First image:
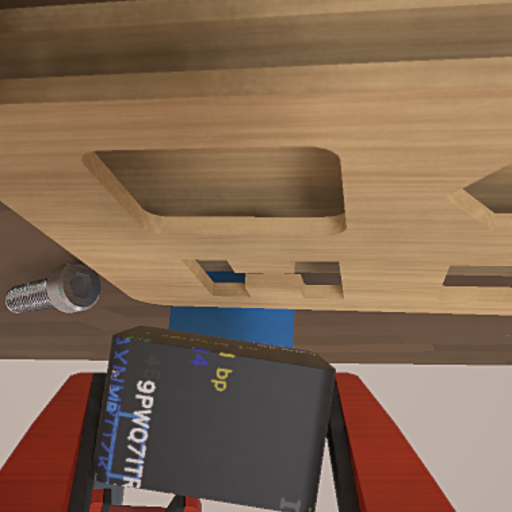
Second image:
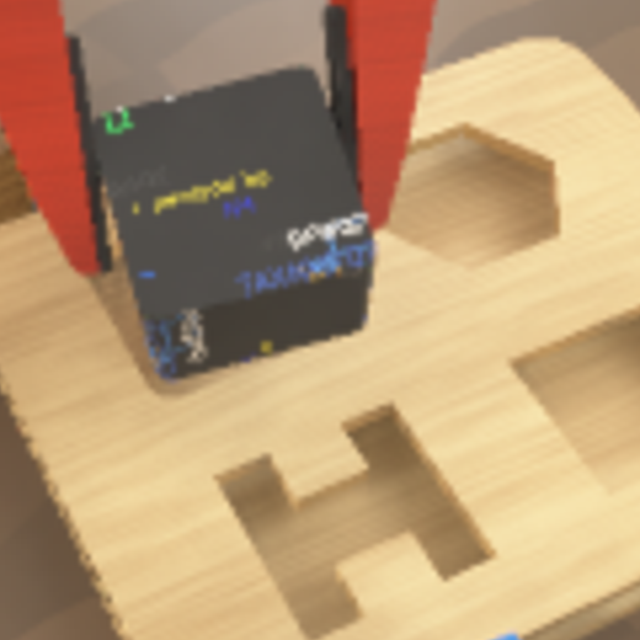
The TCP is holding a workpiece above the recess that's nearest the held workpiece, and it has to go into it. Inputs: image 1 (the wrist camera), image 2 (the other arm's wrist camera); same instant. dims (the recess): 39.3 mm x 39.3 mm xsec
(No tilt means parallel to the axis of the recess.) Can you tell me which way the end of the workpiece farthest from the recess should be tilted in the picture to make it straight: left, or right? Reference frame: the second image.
Right
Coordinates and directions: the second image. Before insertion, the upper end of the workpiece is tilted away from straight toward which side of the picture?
Left
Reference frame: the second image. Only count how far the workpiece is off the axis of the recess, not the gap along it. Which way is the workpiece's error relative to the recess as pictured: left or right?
Right
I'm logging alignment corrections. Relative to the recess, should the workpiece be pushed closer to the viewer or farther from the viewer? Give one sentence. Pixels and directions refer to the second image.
It should be pushed farther from the viewer.
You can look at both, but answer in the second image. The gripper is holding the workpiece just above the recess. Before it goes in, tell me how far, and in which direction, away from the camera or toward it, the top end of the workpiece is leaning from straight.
14.0 degrees, toward the camera
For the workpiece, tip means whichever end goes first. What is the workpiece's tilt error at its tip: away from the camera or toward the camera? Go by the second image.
The tip is off by 14.0° away from the camera.
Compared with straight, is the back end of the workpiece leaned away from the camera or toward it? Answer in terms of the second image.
Toward the camera
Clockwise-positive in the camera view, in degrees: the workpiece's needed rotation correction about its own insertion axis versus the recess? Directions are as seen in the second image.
-11.3°
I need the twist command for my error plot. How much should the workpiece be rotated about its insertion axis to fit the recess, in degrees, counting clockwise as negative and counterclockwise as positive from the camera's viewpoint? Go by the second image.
11.3°
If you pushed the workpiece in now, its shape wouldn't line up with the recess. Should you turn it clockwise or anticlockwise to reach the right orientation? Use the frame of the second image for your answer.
Turn it anticlockwise.
